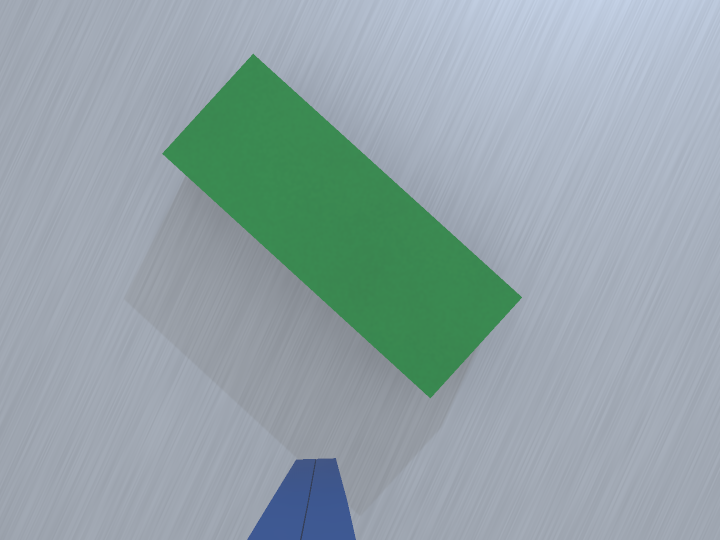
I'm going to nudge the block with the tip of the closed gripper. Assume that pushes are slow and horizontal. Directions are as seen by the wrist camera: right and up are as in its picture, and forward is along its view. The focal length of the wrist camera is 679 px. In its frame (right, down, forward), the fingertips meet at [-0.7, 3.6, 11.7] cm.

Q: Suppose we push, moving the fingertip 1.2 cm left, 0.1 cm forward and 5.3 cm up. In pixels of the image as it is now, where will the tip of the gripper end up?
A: [249, 175]

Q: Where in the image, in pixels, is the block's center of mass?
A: [343, 228]

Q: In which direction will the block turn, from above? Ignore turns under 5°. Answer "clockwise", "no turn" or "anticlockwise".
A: clockwise
